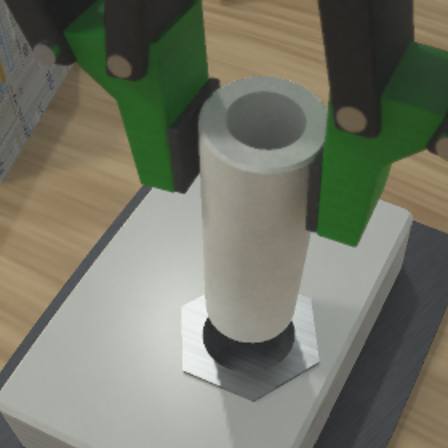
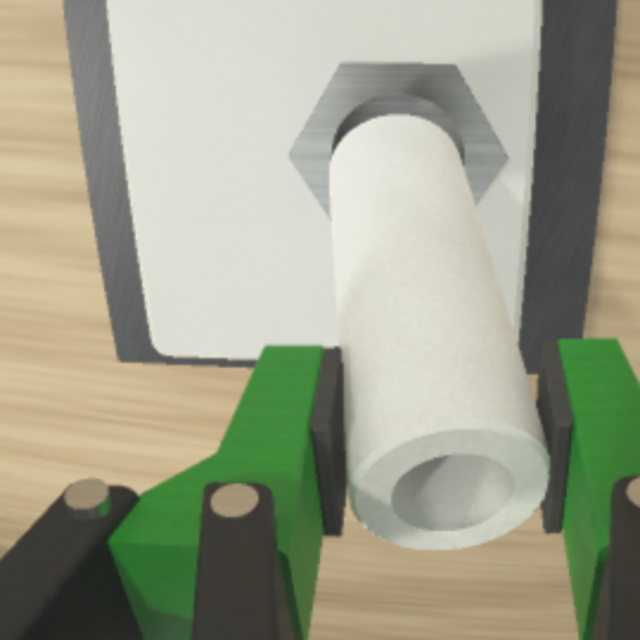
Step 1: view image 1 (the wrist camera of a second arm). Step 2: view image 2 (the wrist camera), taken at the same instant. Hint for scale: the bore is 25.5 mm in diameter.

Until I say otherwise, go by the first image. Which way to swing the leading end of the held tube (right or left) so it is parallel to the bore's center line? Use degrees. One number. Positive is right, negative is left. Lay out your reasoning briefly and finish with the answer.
Leading end at (250, 301)
50 mm back along its center line: (260, 189)
If it were straight, that would be at (246, 158)
The difference has a component of 12.3 px right
At about 4.94 px/mm, that's 12.3 / 4.94 = 2.5 mm
Its back end leans asin(2.5 / 50) = 3° that way, so its leading end points left
Answer: +3
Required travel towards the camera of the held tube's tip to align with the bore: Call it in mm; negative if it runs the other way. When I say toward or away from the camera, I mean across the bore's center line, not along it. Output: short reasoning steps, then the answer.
The first image: leading end at (250, 301), bore at (248, 333)
The second image: leading end at (395, 174), bore at (397, 157)
Let g be the gap along the axis, d the offset away from the first image's camera, and s the offset to the right in the first image
s ≈ 0.7 mm
In the first image it looks 8.2 mm out along the axis: 0.57 g + 0.82 d = 8.2
In the second image it looks 2.9 mm out along the axis: 0.37 g - 0.79 d - 0.48 s = 2.9
Solving: g = 12.1 mm, d = 1.6 mm
Answer: +1.6
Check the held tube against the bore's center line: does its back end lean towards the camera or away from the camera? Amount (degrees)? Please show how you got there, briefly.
Leading end at (250, 301)
50 mm back along its center line: (260, 189)
If it were straight, that would be at (246, 158)
The difference has a component of 28.1 px towards the camera
At about 3.28 px/mm, that's 28.1 / 3.28 = 8.6 mm
Its back end leans asin(8.6 / 50) = 10° that way, so its leading end points away from the camera
Answer: Towards, 10°
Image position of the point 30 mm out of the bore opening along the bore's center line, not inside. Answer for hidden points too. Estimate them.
(246, 262)
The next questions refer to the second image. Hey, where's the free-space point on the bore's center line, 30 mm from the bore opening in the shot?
(392, 227)
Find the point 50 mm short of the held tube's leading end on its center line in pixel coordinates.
(430, 367)
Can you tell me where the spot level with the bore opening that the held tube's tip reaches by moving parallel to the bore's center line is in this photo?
(397, 149)
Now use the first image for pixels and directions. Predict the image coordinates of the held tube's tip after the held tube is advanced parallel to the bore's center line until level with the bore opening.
(251, 328)
